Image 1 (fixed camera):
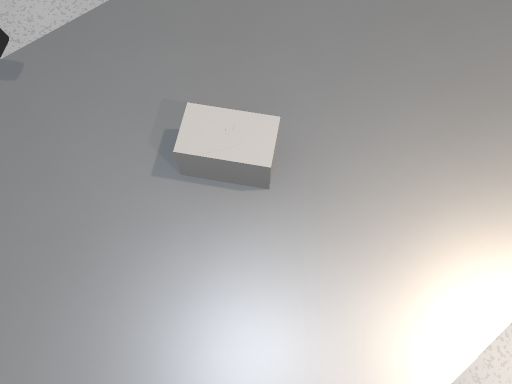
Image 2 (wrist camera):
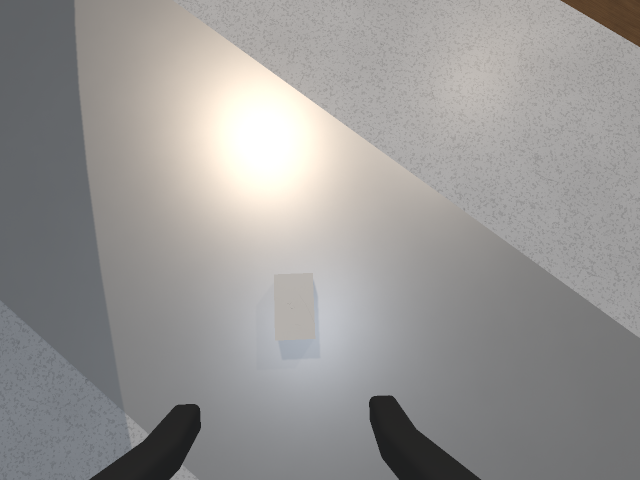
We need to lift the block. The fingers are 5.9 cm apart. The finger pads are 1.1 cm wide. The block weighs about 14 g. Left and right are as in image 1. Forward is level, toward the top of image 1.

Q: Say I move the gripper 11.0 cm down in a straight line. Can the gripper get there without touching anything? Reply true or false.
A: false
